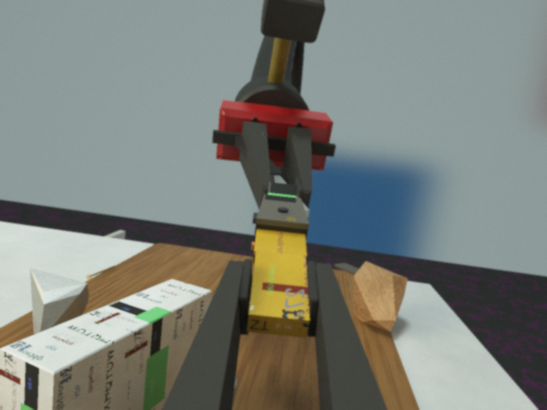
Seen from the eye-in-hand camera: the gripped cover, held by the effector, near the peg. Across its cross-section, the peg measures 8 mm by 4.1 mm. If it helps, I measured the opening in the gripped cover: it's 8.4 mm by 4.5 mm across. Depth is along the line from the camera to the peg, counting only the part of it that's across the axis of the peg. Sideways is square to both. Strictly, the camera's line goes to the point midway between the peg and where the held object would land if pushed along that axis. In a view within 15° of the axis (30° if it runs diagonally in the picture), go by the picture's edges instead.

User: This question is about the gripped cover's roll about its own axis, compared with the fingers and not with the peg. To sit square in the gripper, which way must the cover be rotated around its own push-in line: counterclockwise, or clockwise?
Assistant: It must be rotated counterclockwise, by 6 degrees.

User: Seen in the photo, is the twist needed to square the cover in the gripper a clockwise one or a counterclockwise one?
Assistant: It's a counterclockwise twist.

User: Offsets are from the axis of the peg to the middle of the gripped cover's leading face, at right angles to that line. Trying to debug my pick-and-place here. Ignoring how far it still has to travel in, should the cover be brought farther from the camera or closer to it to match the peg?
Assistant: Farther

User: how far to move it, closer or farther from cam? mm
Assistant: farther, 22 mm

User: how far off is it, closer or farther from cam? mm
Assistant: closer, 22 mm

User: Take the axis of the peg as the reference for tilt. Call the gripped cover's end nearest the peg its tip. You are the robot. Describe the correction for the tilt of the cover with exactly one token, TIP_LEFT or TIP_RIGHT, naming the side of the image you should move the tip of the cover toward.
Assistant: TIP_LEFT

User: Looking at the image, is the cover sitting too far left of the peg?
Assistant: Yes

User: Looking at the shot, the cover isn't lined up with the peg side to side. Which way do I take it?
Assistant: Right
